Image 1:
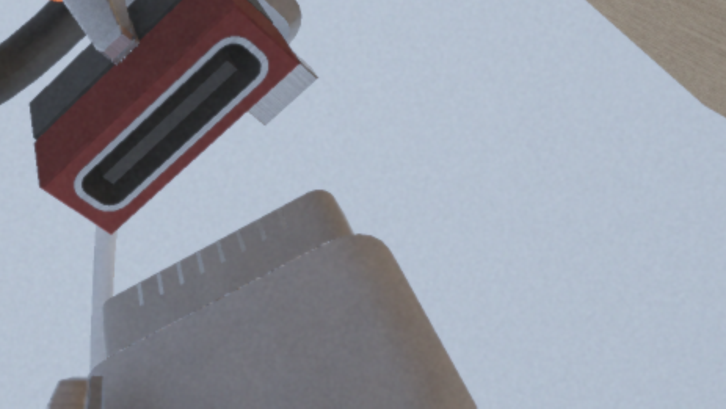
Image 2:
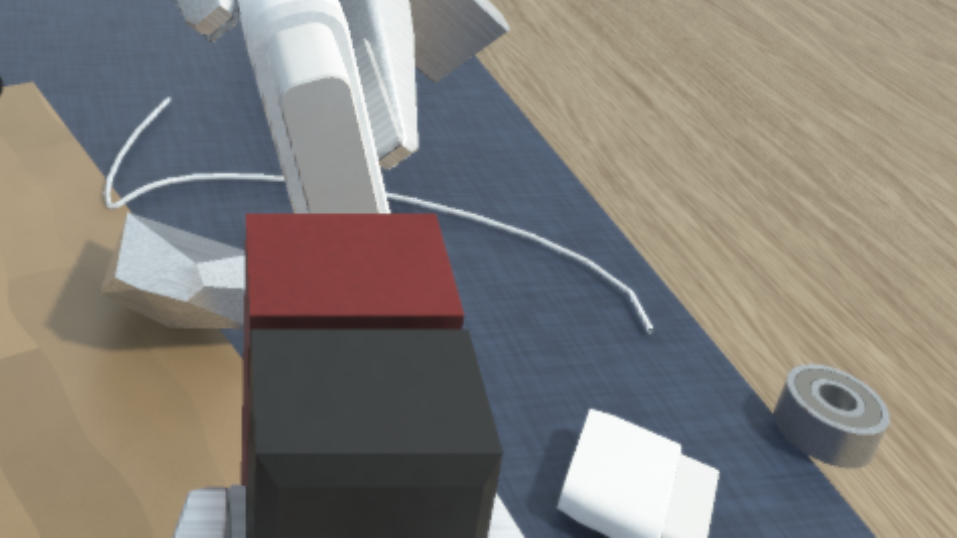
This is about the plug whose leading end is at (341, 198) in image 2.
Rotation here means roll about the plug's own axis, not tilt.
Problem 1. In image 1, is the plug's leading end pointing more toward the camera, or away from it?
Away

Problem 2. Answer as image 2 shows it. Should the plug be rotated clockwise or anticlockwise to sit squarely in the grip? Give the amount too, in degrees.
Anticlockwise, 30°

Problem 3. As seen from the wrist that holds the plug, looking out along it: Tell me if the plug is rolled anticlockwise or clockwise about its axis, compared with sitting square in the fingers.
Anticlockwise

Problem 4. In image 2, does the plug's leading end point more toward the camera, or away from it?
Toward

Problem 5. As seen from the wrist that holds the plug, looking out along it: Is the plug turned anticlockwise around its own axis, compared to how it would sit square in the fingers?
Yes
